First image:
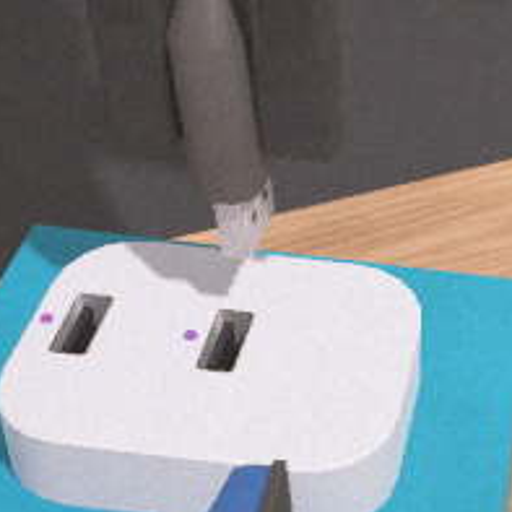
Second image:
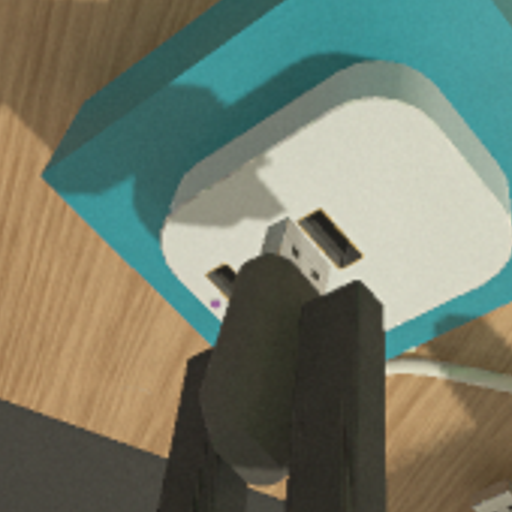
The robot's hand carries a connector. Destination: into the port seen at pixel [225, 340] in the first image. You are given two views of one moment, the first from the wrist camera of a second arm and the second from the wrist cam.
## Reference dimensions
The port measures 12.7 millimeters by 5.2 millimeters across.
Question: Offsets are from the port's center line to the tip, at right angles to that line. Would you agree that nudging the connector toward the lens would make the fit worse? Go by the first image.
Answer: No

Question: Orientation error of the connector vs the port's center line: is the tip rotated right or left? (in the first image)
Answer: right

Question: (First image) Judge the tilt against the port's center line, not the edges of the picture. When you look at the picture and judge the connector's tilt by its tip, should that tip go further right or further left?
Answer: The tip should go further left.

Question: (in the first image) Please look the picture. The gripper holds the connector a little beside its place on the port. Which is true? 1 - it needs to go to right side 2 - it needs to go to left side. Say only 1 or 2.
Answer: 2

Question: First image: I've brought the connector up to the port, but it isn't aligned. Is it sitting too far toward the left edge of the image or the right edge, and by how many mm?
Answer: The right edge, 4.8 mm
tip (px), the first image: (249, 233)
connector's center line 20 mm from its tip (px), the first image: (233, 124)
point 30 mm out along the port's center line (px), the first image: (210, 183)
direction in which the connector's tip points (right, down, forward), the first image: [-0.01, 0.80, 0.60]
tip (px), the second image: (299, 246)
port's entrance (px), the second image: (330, 239)
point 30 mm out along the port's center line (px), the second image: (314, 355)
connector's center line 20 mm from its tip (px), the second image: (278, 331)
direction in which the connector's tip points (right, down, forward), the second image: [0.21, -0.57, 0.79]
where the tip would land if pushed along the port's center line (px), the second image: (308, 199)
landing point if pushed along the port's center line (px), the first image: (254, 301)
